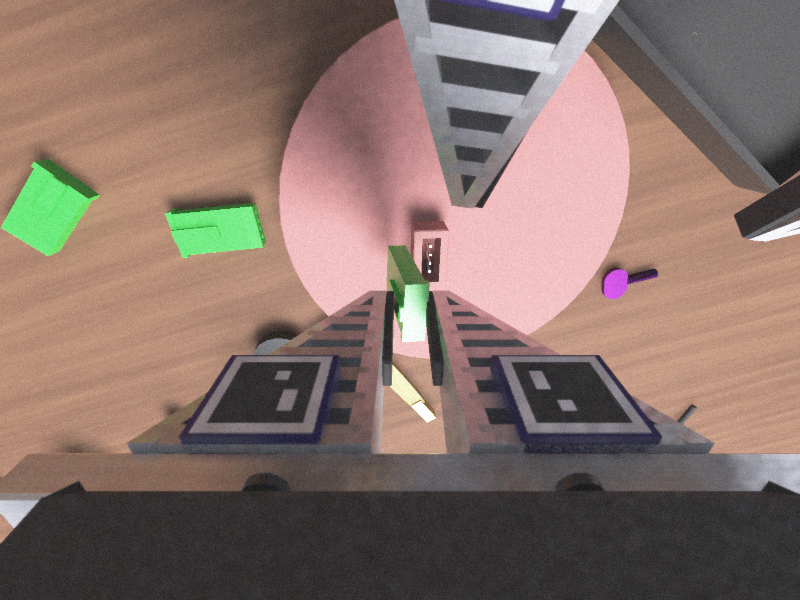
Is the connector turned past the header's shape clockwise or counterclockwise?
clockwise

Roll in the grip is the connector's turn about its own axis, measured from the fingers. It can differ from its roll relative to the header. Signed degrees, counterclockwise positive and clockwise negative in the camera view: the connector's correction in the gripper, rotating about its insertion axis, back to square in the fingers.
3°

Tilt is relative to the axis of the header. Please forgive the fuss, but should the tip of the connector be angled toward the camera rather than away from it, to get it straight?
No

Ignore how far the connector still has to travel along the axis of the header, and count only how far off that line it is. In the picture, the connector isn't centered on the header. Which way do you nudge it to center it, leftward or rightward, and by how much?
Rightward, 12 mm

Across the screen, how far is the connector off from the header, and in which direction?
12 mm to the left

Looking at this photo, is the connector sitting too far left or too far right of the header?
It's sitting too far left.

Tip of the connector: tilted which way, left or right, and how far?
6° to the left

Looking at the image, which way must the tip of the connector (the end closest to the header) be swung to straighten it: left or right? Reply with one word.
right

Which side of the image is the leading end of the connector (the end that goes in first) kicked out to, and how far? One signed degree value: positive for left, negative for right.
6°
